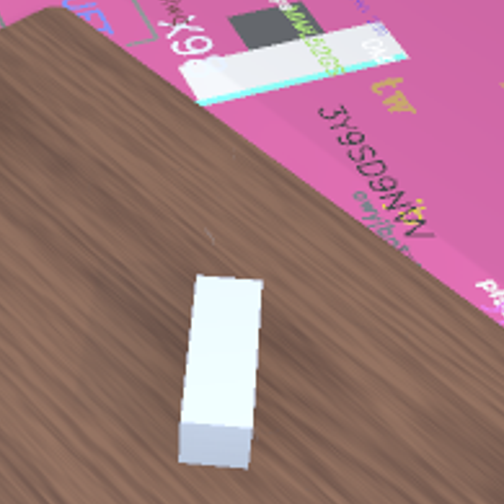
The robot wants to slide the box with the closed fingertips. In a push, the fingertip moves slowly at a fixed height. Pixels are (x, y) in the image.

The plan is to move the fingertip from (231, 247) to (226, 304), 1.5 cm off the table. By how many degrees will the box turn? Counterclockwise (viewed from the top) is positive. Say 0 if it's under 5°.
0
